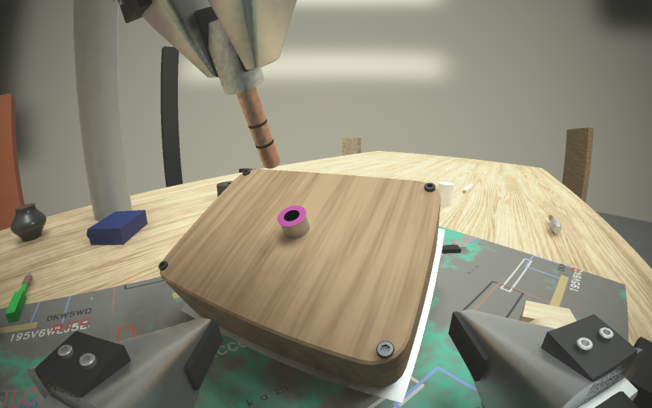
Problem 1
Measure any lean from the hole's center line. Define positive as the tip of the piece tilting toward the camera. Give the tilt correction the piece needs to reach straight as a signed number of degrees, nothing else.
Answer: 3
